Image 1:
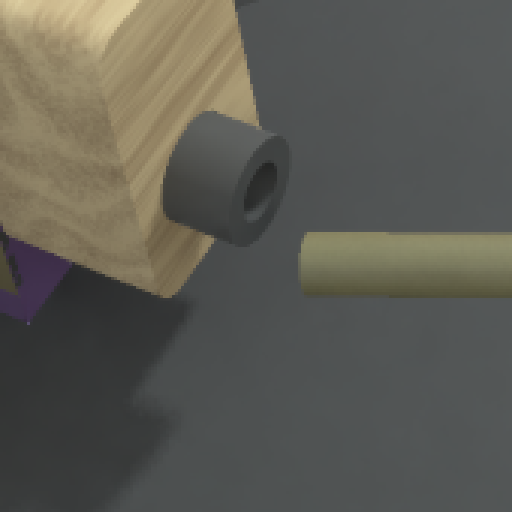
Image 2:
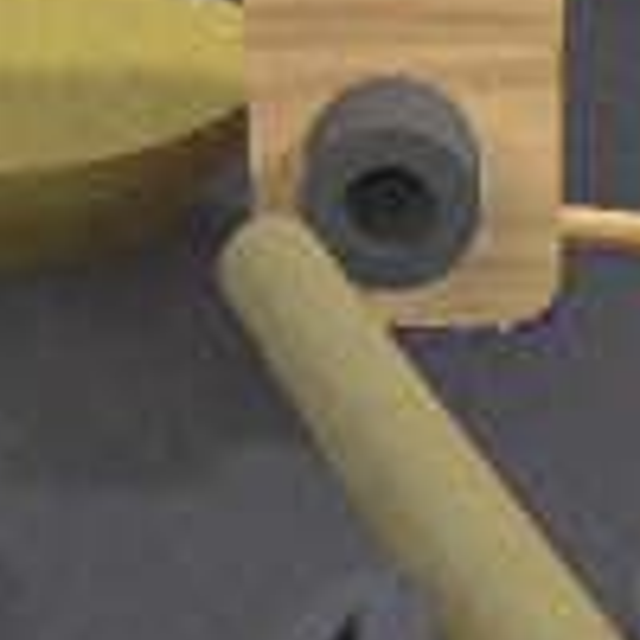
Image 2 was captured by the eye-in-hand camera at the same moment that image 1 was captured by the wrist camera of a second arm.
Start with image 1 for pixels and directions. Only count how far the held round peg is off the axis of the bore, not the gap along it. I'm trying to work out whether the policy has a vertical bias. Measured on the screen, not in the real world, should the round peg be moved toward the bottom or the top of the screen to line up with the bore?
Top

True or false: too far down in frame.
True

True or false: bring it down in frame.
False

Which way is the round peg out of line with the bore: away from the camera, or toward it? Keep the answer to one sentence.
It is out of line toward the camera.

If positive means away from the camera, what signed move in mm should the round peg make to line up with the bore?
+7.0 mm

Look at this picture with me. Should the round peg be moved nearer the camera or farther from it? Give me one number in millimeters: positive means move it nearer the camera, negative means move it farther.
-7.0 mm

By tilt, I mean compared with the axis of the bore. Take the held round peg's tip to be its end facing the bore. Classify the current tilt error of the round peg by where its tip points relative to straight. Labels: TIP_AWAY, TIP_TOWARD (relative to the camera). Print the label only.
TIP_TOWARD

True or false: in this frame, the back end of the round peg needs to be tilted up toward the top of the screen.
False

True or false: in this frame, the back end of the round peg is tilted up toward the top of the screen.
True

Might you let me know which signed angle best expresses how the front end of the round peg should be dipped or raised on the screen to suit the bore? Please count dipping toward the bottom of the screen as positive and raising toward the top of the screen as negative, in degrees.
-19°
